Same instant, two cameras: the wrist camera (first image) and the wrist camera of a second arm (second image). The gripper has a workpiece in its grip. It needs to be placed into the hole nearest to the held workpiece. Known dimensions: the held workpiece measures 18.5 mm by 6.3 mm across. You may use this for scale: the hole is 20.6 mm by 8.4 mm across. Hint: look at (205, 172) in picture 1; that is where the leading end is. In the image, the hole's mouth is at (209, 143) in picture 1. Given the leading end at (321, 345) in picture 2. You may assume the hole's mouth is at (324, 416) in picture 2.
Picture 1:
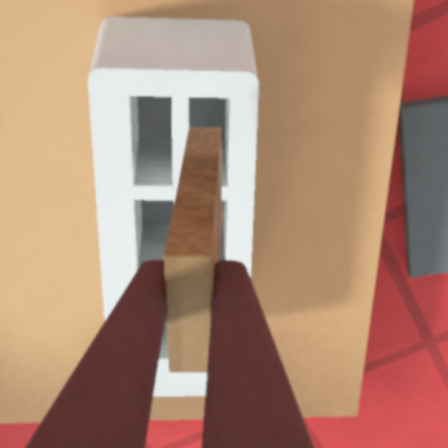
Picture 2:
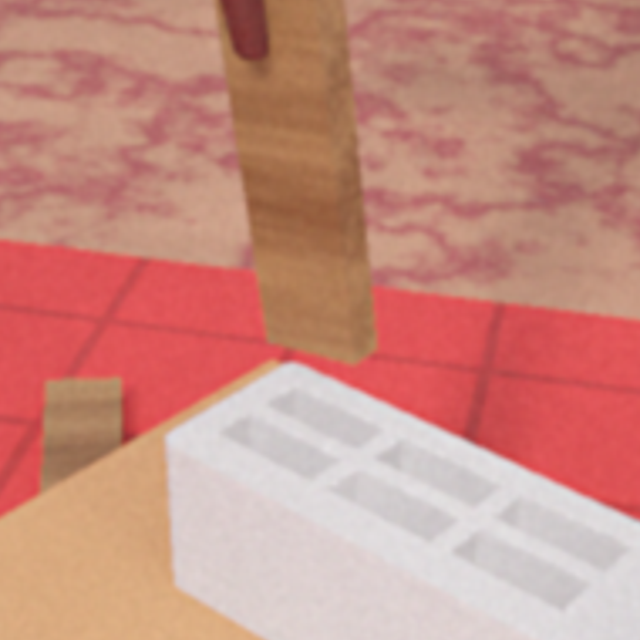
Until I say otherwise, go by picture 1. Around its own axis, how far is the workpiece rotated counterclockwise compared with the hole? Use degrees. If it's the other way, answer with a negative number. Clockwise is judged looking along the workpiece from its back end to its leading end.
1.5
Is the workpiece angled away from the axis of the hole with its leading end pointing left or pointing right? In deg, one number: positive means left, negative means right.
-2.8
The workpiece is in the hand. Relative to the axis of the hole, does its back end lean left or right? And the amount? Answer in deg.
Left, 2.8°
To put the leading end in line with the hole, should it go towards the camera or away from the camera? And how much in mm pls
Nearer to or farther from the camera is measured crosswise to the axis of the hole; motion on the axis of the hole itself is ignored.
Away, 0.5 mm
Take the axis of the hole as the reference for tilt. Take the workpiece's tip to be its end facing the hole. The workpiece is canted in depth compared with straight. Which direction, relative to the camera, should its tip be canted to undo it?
Toward the camera
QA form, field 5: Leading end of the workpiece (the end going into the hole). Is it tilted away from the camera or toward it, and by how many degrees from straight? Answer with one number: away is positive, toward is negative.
8.5°
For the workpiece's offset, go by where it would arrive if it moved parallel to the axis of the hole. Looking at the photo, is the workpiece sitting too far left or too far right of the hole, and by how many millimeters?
Too far left, 0.9 mm
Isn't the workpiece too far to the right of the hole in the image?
No
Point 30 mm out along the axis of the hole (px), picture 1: (212, 217)
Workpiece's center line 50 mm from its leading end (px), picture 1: (192, 287)
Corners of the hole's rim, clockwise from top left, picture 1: (189, 97), (230, 98), (228, 186), (189, 186)
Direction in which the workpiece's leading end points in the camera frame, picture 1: [-0.05, -0.44, 0.90]
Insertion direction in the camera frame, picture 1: [-0.09, -0.57, 0.82]
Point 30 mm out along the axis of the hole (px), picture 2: (330, 250)
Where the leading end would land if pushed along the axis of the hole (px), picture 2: (319, 417)
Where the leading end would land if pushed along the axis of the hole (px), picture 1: (205, 141)
